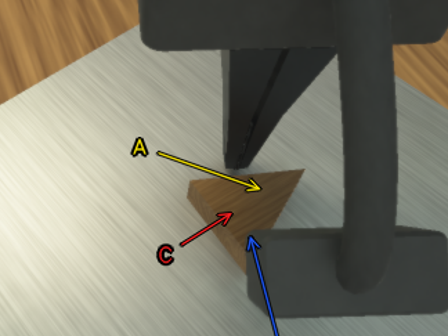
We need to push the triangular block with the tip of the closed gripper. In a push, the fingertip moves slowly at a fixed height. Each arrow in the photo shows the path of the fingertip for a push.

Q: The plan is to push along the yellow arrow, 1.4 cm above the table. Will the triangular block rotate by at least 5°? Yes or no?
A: Yes
